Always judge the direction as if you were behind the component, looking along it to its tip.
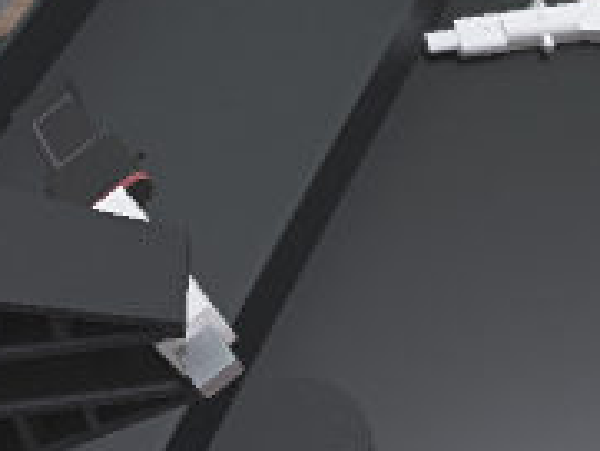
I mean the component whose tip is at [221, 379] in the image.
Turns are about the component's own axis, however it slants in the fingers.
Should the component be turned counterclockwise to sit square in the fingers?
Yes
